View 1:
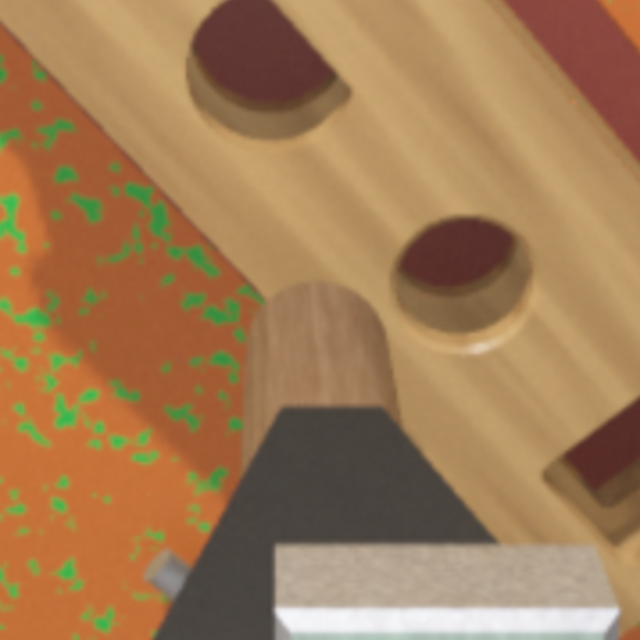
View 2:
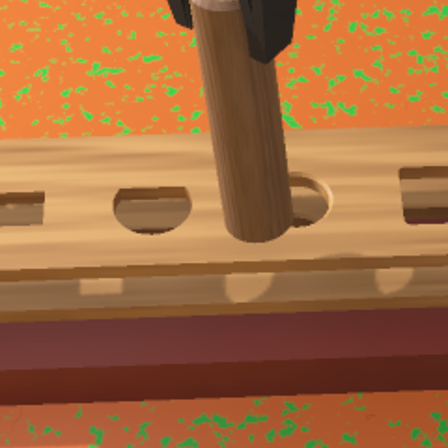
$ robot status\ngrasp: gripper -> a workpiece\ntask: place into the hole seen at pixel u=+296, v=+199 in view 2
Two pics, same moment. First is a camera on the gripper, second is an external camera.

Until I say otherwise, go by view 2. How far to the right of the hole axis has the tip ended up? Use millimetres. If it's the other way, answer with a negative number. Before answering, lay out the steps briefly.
Tip at (259, 221), hole at (296, 199)
Gap along the axis ≈ 11.2 mm
Pushed straight in, it lands at (259, 250)
Its miss has a component of 36.3 px to the left
Scale that way ≈ 3.8 px/mm
Offset = 36.3 / 3.8 = 9.6 mm
So: -9.6
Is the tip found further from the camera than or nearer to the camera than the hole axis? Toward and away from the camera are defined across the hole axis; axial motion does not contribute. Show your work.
View 2: tip at (259, 221), hole at (296, 199)
View 1: tip at (316, 345), hole at (464, 285)
Let g be the gap along the axis, d the offset away from view 2's camera, and s the offset to the right in view 2
s ≈ -9.6 mm
In view 2 it looks -5.8 mm out along the axis: 0.66 g + 0.75 d + 0.01 s = -5.8
In view 1 it looks -19.9 mm across the axis (right is positive): 0.92 d + 0.4 s = -19.9
Solving: g = 11.2 mm, d = -17.5 mm
So: nearer
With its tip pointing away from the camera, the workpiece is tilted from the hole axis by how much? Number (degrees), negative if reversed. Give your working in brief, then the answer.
If it were straight, the workpiece would be seen about 41° from end-on
It's seen about 45° from end-on
Its rear end leans 45 - 41 = 4° further from the camera, so its tip points nearer to the camera
So: -4
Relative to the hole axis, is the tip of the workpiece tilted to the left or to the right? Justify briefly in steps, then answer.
Tip at (259, 221)
50 mm back along its center line: (239, 75)
If it were straight, that would be at (257, 83)
The difference has a component of 18.8 px to the left
At about 4.2 px/mm, that's 18.8 / 4.2 = 4.5 mm
Its rear end leans asin(4.5 / 50) = 5° that way, so its tip points to the right
So: right
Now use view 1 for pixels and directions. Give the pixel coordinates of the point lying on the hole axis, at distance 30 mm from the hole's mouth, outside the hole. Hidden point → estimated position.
(488, 381)
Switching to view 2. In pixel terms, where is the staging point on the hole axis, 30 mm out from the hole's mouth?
(296, 121)
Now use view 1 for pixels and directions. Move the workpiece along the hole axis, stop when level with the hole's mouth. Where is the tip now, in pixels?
(314, 311)
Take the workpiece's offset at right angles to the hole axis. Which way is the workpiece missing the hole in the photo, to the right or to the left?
It's missing it to the left.
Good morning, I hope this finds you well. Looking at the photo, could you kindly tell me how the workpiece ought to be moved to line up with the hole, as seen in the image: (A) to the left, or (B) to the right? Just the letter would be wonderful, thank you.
B
